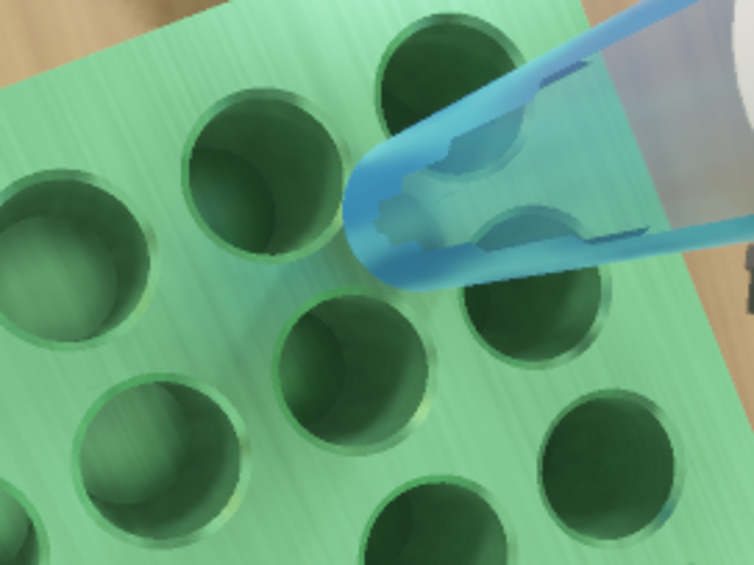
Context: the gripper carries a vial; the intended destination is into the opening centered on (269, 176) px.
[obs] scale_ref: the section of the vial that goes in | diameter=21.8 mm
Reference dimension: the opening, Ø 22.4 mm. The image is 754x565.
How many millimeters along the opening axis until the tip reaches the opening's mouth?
Hard to tell from nearly end-on: about 0 to 17 mm. A side view would help.
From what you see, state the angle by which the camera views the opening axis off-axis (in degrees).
12°
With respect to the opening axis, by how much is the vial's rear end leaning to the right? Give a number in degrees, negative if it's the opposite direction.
0
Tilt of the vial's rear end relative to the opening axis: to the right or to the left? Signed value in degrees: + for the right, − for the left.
0
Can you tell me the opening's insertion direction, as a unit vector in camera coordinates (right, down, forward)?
[-0.33, -0.04, 0.94]
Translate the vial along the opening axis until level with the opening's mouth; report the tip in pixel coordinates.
(398, 220)
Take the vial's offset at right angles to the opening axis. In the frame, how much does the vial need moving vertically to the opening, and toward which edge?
5.7 mm, toward the top edge
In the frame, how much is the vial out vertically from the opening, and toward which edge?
5.7 mm, toward the bottom edge
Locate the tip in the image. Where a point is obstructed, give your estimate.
(417, 214)
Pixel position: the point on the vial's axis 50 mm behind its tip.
(537, 173)
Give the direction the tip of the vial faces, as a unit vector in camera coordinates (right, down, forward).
[-0.33, -0.04, 0.94]
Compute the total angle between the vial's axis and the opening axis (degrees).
0°
